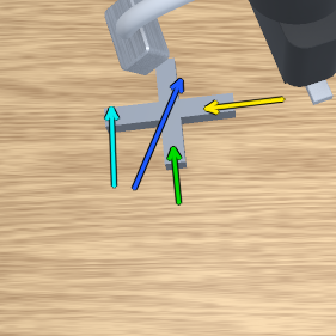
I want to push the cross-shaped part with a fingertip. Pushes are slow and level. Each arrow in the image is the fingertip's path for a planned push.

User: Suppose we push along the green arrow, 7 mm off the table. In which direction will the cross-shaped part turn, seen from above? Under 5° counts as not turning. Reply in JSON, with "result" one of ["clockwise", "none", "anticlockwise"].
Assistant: {"result": "none"}
